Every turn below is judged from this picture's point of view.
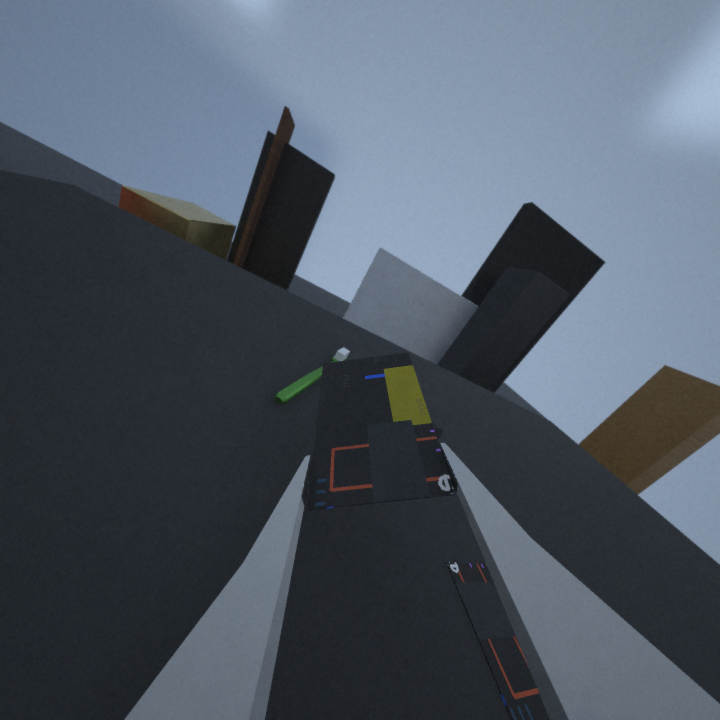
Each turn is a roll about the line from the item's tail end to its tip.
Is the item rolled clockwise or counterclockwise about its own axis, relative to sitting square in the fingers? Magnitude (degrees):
Counterclockwise, 2 degrees

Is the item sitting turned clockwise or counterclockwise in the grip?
Counterclockwise
